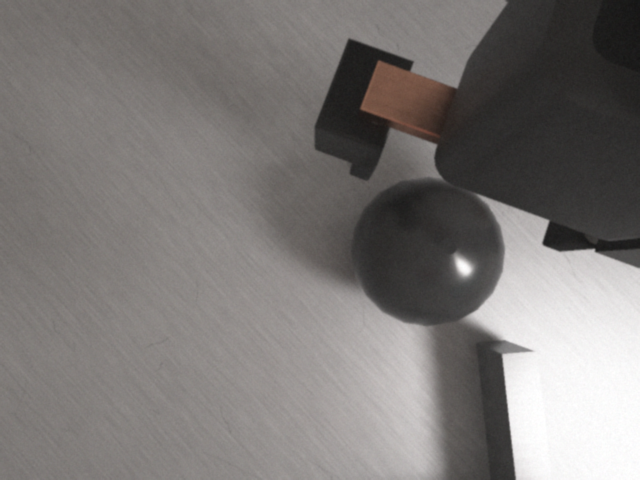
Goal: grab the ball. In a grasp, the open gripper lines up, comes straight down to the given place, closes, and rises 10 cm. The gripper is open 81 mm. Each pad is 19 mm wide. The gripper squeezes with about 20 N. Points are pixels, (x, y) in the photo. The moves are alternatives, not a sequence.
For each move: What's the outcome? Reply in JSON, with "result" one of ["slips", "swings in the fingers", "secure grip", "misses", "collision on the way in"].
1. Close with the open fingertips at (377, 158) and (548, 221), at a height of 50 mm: {"result": "slips"}
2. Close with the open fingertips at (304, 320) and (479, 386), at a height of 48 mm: {"result": "misses"}
